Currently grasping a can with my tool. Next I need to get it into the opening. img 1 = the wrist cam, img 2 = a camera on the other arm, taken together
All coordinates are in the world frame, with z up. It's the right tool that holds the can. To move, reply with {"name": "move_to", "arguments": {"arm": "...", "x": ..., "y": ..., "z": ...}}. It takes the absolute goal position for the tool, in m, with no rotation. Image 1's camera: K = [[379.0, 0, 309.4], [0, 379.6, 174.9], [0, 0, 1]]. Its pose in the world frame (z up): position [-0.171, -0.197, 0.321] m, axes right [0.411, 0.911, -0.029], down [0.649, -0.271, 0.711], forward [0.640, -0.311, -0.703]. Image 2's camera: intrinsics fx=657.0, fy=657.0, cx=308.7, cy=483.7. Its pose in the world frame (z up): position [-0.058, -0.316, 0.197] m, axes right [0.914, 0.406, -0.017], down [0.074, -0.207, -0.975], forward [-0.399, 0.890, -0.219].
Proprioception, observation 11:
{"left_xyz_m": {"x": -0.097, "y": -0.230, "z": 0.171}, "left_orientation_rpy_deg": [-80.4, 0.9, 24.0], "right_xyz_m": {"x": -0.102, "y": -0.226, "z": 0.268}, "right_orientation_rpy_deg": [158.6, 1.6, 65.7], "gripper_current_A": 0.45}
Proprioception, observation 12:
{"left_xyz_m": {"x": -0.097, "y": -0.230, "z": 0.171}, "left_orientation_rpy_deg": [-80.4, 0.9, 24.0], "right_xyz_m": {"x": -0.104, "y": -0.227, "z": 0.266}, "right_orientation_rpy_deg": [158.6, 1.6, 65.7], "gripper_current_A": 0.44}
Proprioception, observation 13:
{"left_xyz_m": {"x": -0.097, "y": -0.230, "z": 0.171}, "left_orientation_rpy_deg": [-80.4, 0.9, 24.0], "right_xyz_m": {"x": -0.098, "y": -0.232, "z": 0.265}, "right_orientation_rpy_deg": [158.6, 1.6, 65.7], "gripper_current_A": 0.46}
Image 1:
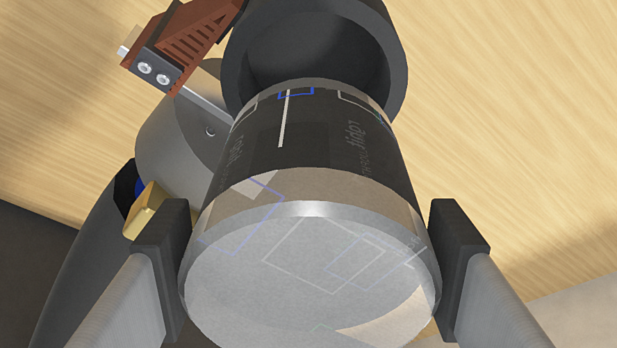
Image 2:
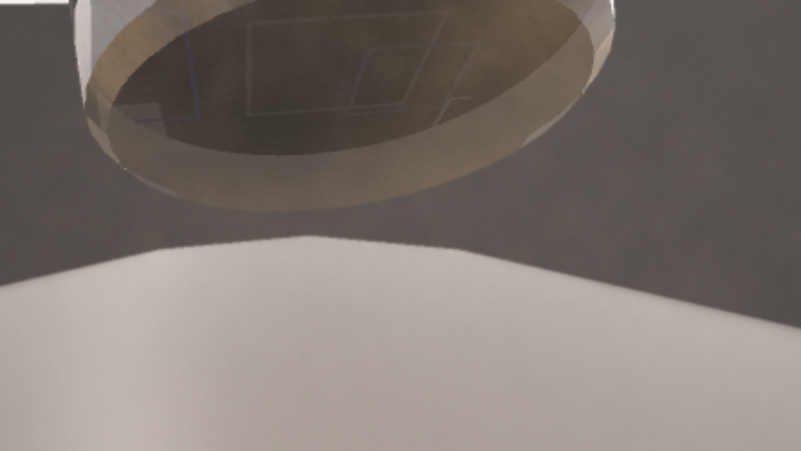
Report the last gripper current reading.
0.46 A
